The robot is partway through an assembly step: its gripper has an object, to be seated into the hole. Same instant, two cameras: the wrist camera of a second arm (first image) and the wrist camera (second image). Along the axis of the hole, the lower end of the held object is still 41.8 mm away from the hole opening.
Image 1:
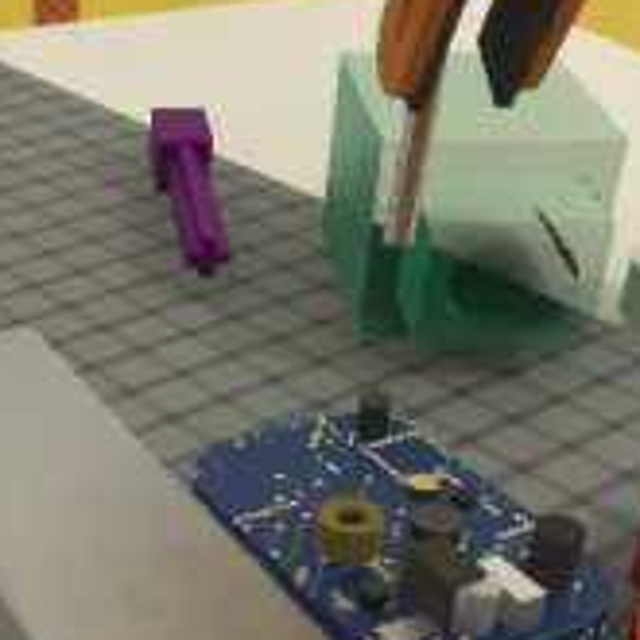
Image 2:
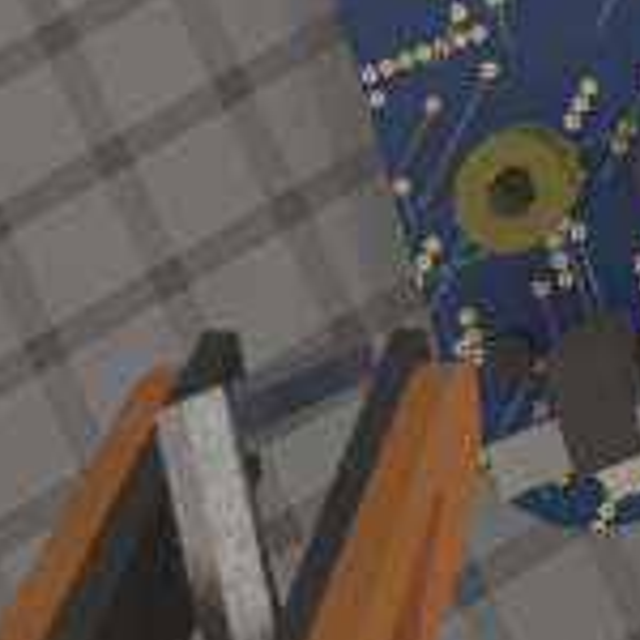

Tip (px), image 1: (397, 244)
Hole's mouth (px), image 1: (351, 515)
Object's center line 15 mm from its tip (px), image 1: (419, 119)
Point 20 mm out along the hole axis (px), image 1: (368, 392)
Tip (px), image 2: (350, 367)
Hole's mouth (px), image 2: (509, 193)
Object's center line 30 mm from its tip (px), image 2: (232, 422)
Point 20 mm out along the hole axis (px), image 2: (440, 254)
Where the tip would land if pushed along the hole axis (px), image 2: (515, 214)
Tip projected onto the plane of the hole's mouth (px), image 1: (358, 521)
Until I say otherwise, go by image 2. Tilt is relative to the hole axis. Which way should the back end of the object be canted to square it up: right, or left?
It should be canted left.
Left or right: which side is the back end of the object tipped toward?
Right
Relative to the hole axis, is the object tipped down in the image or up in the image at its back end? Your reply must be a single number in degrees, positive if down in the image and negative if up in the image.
-11
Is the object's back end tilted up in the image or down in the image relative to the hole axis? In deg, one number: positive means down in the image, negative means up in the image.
-11
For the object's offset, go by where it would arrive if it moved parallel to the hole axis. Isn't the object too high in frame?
No
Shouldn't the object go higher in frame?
Yes
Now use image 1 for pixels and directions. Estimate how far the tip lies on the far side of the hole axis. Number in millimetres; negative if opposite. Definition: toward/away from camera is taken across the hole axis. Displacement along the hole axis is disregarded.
-1.4
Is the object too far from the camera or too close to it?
Too close to the camera, by 1.4 mm.
